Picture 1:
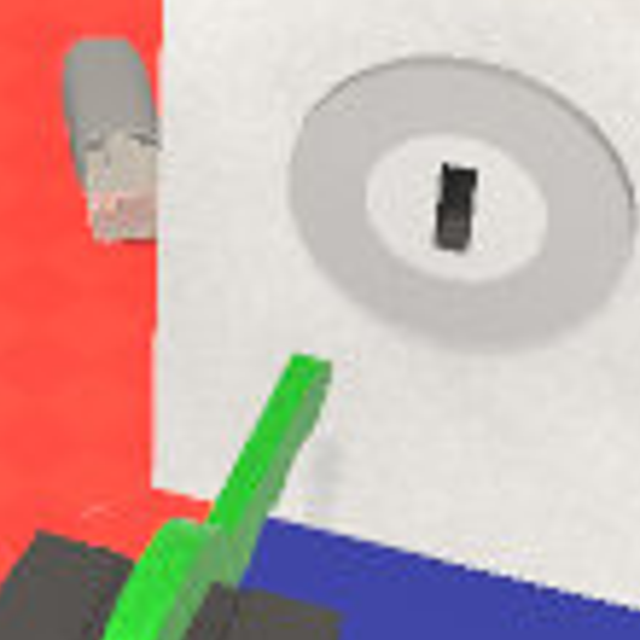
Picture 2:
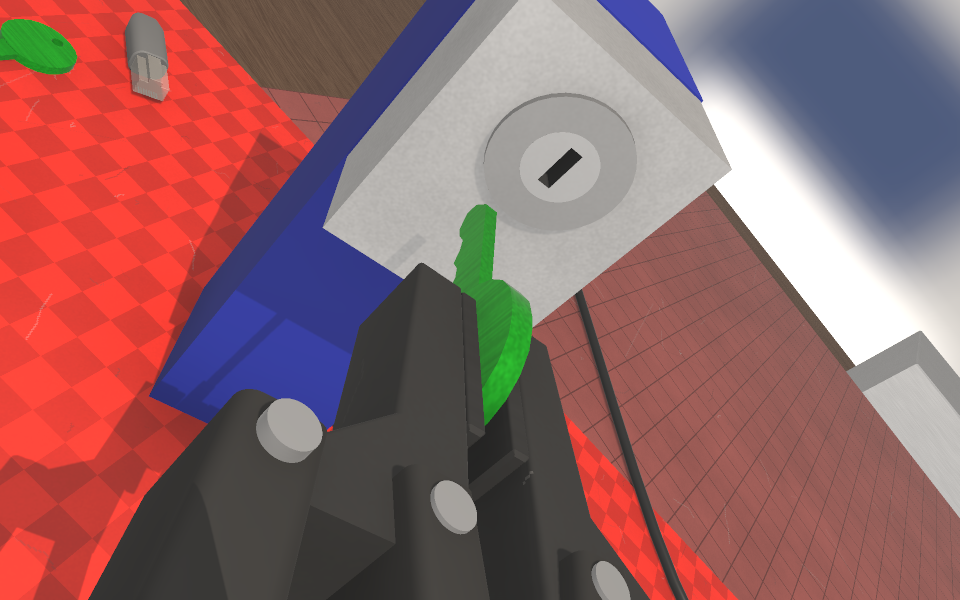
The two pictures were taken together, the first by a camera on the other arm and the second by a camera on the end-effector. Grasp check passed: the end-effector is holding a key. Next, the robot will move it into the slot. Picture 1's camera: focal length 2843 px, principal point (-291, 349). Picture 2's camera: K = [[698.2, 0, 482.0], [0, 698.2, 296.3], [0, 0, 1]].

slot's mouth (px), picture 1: (455, 209)
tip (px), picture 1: (316, 369)
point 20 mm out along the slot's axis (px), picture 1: (385, 374)
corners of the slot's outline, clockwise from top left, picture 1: (441, 162), (478, 170), (468, 254), (433, 247)
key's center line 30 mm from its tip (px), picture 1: (184, 629)
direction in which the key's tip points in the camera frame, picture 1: [0.46, -0.62, 0.64]
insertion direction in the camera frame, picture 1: [0.42, -0.63, 0.65]
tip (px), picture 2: (476, 213)
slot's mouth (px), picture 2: (559, 168)
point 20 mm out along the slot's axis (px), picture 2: (567, 236)
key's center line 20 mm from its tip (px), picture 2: (468, 287)
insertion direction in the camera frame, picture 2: [0.03, -0.66, 0.75]
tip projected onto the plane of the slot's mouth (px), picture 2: (478, 188)
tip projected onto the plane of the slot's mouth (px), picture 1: (343, 309)
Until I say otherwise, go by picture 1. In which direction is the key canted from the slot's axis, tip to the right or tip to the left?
right
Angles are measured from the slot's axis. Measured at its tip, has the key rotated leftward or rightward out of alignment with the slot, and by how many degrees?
Rightward, 2.0°
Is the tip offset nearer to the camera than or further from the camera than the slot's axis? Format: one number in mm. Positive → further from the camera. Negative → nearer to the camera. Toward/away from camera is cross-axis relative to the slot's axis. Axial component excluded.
14.0
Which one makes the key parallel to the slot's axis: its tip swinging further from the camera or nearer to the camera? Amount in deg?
further, 0.5°
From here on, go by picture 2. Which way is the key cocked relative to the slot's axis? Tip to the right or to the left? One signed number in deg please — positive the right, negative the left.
1.5
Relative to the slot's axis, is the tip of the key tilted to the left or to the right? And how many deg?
right, 1.5°
